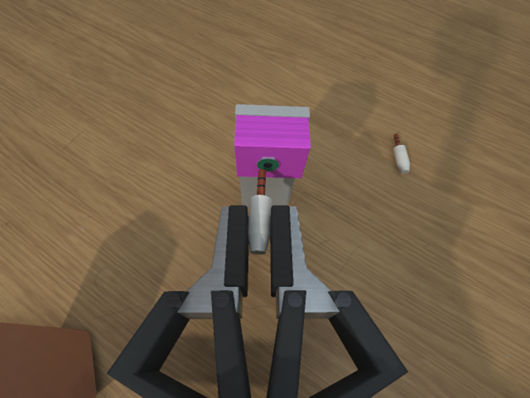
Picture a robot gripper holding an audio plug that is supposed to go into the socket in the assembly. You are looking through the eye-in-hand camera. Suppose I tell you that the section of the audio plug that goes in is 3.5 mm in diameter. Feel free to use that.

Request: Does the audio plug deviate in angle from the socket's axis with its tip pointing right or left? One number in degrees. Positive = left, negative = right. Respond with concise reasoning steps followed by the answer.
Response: Tip at (262, 170)
30 mm back along its center line: (258, 237)
If it were straight, that would be at (260, 236)
The difference has a component of 2.0 px left
At about 2.6 px/mm, that's 2.0 / 2.6 = 0.8 mm
Its back end leans asin(0.8 / 30) = 2° that way, so its tip points right
So: -2
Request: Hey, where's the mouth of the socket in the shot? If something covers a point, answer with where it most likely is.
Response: (267, 165)
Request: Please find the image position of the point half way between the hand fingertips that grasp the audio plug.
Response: (259, 216)
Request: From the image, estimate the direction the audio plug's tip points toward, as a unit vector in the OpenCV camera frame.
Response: [0.04, -0.90, 0.43]
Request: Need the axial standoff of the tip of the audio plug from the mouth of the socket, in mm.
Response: 2.8 mm
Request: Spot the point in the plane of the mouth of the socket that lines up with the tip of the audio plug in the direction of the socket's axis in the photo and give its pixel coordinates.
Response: (262, 165)
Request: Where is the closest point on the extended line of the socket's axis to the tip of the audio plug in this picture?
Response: (267, 170)
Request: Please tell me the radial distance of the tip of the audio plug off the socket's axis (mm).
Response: 2.5 mm
